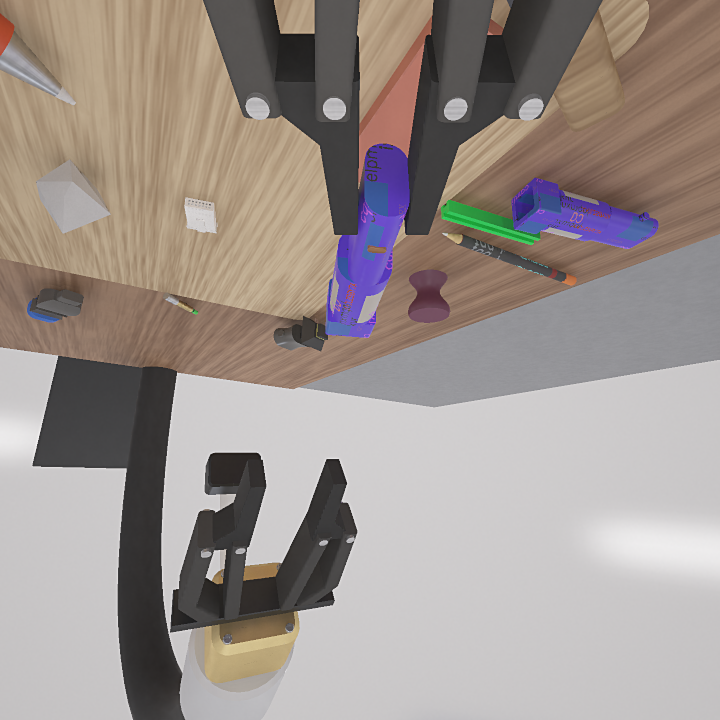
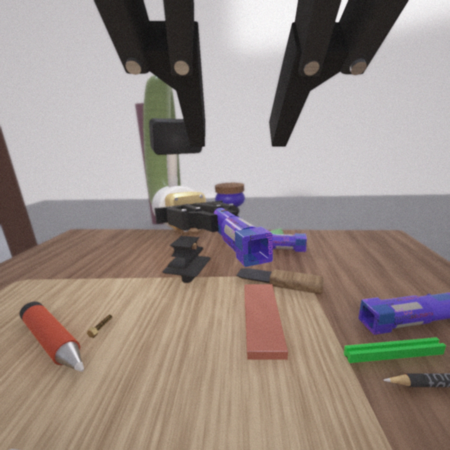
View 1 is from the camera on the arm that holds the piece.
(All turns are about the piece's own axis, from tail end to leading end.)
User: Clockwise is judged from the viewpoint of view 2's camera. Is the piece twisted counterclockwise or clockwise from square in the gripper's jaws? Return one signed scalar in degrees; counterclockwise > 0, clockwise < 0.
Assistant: 1.9
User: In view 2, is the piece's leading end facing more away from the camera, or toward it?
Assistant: Toward
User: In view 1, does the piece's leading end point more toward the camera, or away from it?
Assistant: Away
